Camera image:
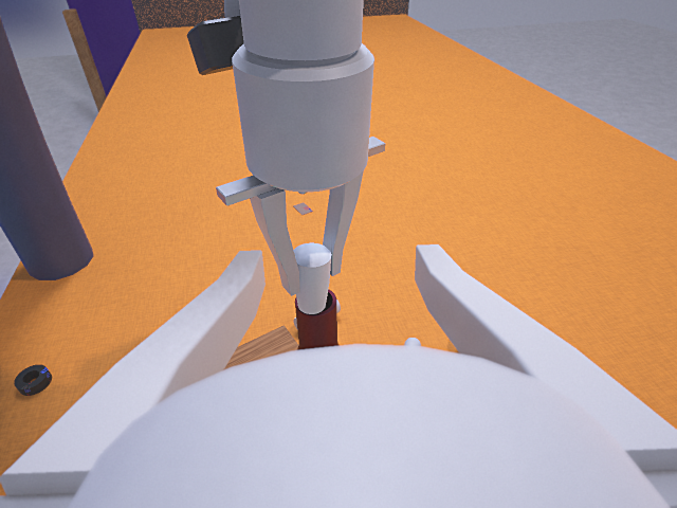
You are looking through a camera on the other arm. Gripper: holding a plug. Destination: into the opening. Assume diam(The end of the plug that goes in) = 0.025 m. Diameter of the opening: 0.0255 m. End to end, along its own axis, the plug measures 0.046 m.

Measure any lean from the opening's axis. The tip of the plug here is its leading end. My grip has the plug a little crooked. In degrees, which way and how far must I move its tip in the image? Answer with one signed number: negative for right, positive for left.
-3°

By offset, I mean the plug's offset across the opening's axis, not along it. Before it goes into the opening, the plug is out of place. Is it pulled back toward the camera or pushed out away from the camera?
Pulled back

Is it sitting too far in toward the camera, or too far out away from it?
Too far in toward the camera

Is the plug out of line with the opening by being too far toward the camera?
Yes

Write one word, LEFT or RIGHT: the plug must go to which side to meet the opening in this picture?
RIGHT

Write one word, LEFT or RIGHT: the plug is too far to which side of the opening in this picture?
LEFT
